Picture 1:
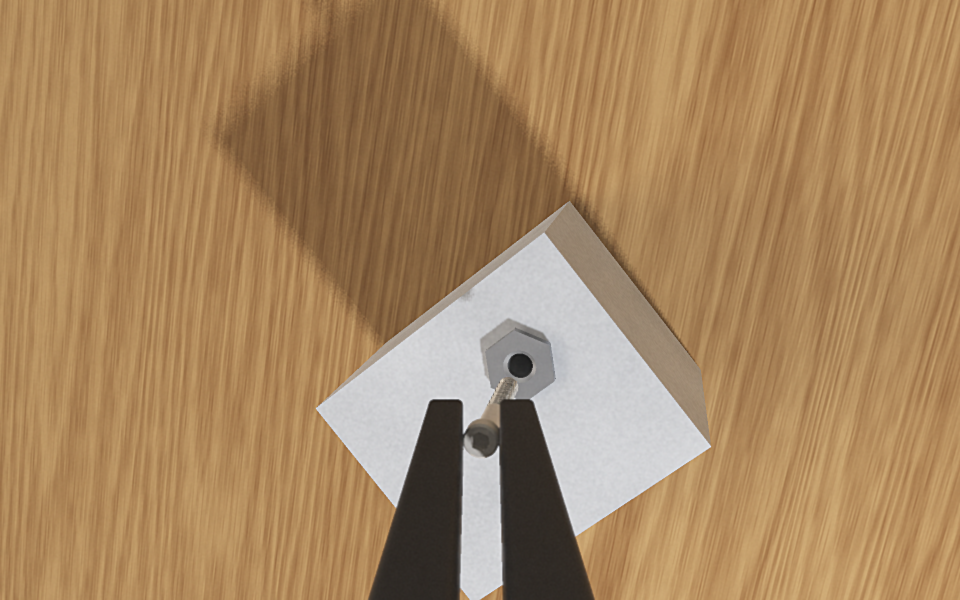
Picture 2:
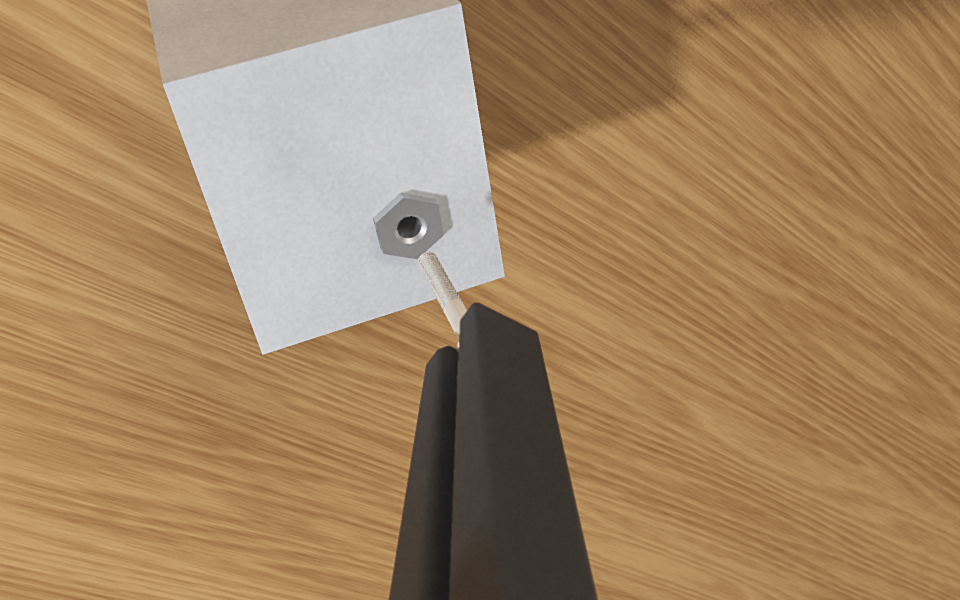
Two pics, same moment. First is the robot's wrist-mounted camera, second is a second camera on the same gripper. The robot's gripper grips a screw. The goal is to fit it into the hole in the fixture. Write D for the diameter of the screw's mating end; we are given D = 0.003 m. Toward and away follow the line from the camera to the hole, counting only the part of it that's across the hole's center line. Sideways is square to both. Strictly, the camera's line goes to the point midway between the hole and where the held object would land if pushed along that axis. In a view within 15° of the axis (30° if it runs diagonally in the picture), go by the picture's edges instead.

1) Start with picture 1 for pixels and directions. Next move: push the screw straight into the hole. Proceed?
Yes. It's lined up and straight, so push it straight in.
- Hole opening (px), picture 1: (519, 366)
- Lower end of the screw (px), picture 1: (508, 386)
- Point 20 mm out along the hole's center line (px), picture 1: (500, 405)
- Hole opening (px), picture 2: (410, 229)
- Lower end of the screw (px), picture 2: (427, 259)
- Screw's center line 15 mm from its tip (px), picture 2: (457, 315)
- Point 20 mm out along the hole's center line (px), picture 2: (447, 297)
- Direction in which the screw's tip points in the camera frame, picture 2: [-0.32, -0.55, 0.77]
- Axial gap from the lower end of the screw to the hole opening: 9.9 mm
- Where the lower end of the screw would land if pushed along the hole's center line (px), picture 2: (410, 227)
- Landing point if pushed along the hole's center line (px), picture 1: (517, 368)
